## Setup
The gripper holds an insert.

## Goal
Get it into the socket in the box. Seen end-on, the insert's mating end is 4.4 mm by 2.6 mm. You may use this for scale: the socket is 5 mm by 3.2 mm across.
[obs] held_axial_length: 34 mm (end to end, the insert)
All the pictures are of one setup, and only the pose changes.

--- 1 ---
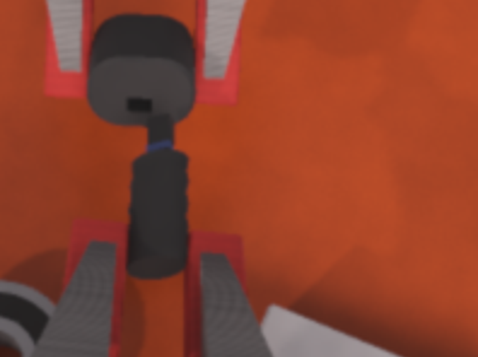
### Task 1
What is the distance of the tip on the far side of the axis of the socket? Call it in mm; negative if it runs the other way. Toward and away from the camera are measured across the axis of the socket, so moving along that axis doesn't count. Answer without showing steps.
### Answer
-1.1
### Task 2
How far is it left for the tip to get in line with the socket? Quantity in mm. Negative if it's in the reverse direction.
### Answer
4.2
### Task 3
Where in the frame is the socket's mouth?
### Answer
(139, 105)
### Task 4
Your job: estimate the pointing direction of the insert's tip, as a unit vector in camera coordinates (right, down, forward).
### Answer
[0.11, -0.76, 0.64]

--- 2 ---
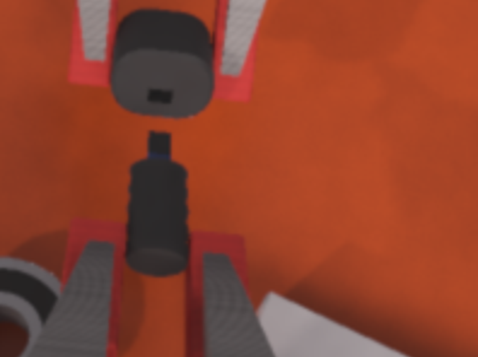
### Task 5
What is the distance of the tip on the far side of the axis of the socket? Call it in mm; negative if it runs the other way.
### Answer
0.0
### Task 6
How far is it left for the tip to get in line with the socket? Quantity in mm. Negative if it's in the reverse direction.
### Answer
0.0
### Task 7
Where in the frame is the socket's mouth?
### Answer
(160, 96)
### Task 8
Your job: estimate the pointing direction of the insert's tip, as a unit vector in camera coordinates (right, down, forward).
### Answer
[0.11, -0.65, 0.75]

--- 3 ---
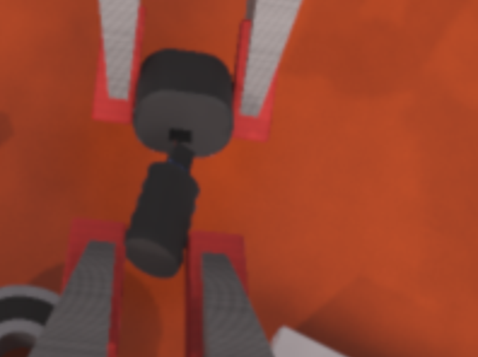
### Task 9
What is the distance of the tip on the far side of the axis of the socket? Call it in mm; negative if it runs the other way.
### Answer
-6.3
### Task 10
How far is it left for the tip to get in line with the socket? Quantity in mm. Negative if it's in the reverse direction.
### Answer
0.4
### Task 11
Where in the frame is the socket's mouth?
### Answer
(180, 135)
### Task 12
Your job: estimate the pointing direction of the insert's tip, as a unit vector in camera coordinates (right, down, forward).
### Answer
[0.28, -0.56, 0.78]

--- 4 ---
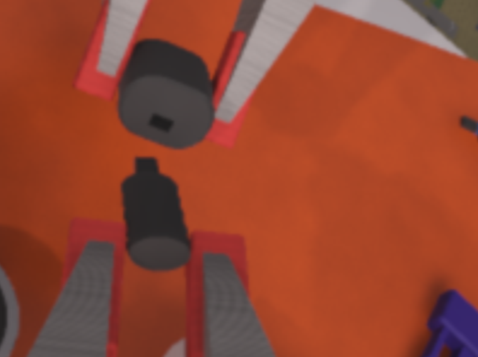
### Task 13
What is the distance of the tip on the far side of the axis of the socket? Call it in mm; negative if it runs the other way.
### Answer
-3.3
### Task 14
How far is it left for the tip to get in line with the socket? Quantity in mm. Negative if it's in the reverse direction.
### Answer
-3.4
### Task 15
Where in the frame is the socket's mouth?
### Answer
(161, 123)
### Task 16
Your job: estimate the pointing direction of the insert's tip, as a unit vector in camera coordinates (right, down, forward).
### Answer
[0.03, -0.47, 0.88]
